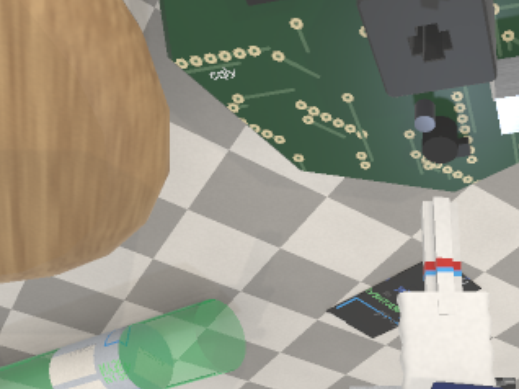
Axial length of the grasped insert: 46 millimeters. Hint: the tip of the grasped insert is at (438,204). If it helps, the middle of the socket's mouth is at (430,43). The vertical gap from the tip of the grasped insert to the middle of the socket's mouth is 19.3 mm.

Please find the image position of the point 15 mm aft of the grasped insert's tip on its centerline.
(444,311)
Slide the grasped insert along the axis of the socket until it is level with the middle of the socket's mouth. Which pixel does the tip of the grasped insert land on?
(438,100)
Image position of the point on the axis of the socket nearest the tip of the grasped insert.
(429,152)
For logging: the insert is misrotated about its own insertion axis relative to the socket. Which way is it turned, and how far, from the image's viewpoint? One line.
clockwise 20 degrees
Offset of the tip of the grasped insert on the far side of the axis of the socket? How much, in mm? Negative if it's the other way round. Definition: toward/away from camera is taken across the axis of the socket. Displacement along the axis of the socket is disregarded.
9.6
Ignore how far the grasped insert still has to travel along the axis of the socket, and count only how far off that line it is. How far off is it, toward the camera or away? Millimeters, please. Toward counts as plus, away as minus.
-9.6 mm
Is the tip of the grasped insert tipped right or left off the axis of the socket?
left
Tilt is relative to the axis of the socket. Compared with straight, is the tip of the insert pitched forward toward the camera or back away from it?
The tip is pitched forward toward the camera.
